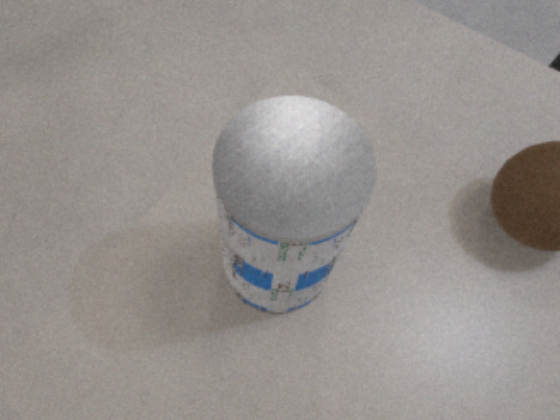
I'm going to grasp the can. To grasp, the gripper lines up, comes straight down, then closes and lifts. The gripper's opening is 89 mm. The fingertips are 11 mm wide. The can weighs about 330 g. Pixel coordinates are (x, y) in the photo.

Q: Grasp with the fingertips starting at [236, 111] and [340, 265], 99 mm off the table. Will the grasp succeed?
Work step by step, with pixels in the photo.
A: Way in: clear.
The fingers overlap it by 23 mm from their tips.
Width at the pads: 65 mm
Once gripped, the pads press on it head-on.
Weight: about 330 g
Center of mass: [283, 223], 0 mm horizontally from the middle of where it's gripped
The pads can hold that.
Answer: Yes
